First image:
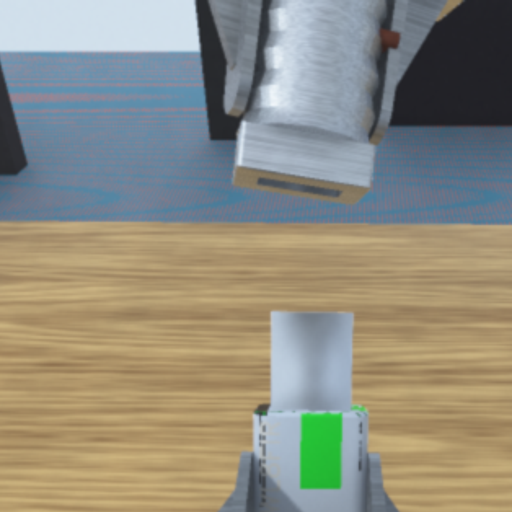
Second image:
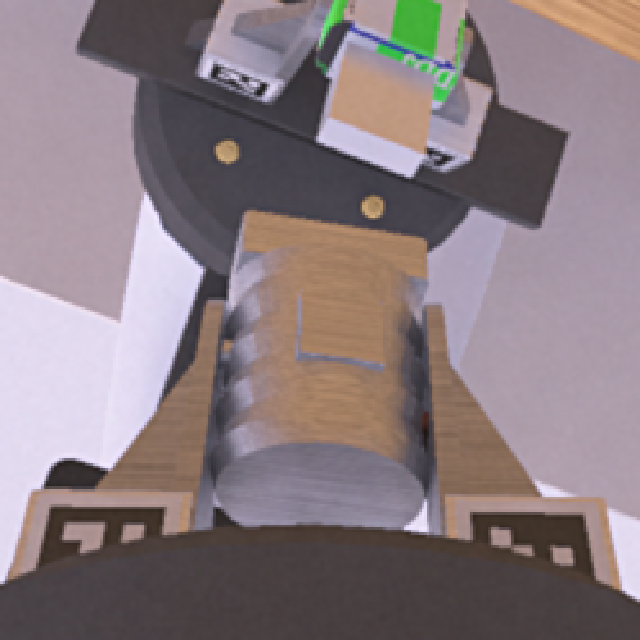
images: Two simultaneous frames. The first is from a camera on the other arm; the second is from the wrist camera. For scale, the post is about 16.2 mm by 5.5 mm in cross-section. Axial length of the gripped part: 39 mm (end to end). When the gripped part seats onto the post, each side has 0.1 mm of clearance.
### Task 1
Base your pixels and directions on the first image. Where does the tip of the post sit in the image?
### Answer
[312, 311]

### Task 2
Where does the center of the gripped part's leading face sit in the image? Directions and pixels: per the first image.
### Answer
[299, 187]

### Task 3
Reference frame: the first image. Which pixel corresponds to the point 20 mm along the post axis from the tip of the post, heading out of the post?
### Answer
[313, 209]

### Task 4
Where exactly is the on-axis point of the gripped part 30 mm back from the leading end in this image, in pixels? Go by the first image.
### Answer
[317, 31]

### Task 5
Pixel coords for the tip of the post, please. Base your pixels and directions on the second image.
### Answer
[370, 148]

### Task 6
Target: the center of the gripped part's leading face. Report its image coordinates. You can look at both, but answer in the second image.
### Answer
[326, 261]

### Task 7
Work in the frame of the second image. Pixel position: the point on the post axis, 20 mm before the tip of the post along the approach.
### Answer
[352, 241]

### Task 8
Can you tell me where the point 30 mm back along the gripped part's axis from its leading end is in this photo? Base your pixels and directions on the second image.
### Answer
[322, 433]

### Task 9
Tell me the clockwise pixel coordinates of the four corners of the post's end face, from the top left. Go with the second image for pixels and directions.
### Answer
[328, 117], [425, 155], [411, 177], [316, 141]

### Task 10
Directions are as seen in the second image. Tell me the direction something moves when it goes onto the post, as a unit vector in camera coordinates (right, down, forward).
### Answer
[0.14, -0.71, 0.70]

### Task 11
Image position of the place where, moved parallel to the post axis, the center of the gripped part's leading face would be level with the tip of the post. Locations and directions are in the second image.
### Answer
[350, 148]

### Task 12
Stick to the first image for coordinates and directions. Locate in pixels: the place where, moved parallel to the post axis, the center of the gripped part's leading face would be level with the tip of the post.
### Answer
[298, 311]

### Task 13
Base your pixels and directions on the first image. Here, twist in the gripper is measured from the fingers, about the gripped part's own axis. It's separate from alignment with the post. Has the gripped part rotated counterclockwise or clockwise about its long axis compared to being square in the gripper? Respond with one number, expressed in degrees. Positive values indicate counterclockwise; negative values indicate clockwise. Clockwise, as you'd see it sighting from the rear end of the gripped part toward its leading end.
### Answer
-10.9

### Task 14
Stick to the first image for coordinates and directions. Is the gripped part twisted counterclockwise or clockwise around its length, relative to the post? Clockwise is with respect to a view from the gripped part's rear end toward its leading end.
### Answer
counterclockwise

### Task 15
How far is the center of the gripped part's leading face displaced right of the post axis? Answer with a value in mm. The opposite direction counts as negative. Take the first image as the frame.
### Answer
-3

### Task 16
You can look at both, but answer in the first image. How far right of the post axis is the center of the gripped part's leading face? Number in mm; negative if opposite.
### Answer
-3

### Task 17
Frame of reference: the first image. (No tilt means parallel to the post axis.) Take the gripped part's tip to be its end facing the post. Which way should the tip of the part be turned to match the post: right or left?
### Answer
Right

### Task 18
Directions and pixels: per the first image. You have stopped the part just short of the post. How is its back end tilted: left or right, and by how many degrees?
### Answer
Right, 6.0°

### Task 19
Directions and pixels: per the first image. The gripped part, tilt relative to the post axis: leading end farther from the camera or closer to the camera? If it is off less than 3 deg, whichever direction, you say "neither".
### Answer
closer
